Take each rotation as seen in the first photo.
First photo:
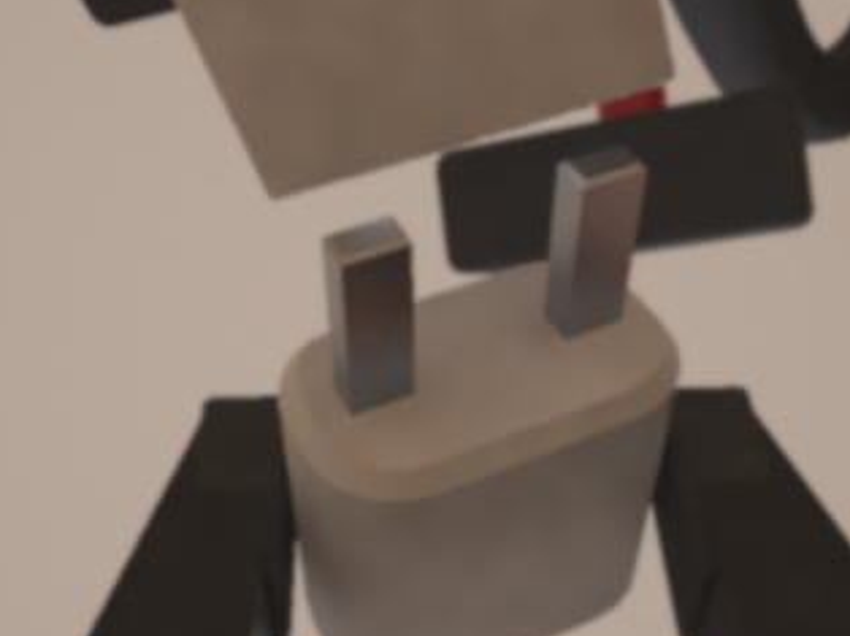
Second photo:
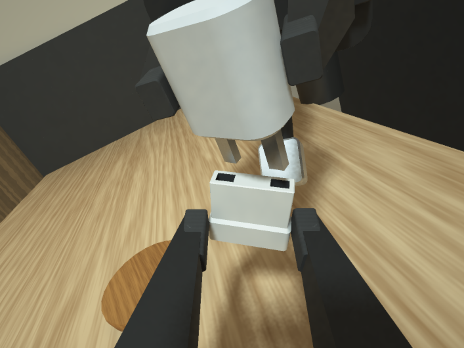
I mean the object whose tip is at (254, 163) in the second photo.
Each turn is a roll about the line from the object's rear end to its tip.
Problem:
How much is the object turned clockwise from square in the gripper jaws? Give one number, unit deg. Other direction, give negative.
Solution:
-24

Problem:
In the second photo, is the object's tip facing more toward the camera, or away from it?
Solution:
away
